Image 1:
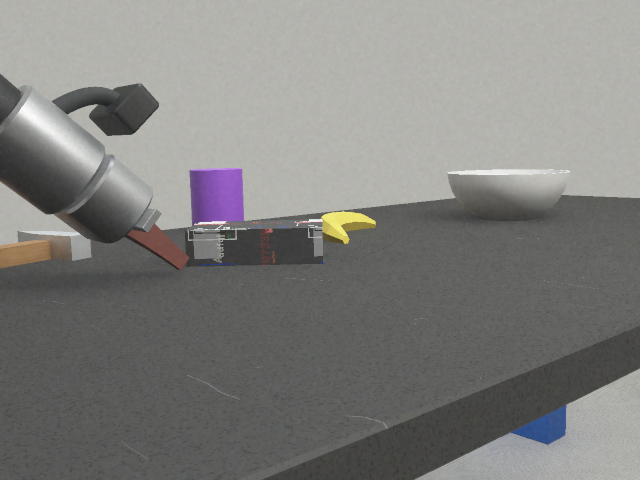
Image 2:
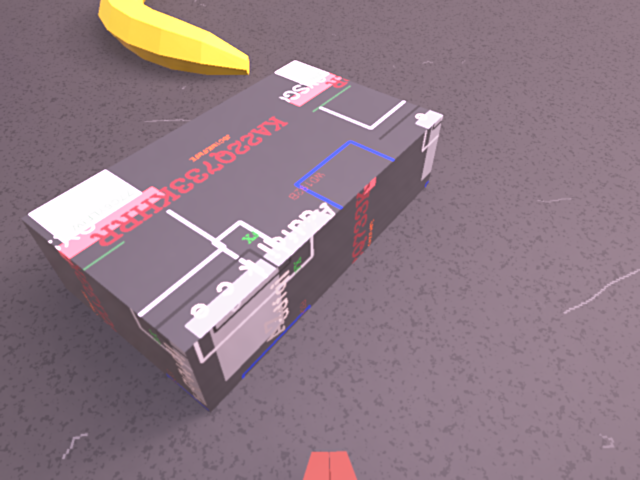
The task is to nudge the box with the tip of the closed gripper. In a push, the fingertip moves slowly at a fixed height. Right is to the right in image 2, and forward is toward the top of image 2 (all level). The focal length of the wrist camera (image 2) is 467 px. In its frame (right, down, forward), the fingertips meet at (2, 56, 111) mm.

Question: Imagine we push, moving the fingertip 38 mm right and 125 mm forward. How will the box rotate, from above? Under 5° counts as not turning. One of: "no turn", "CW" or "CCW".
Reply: CCW
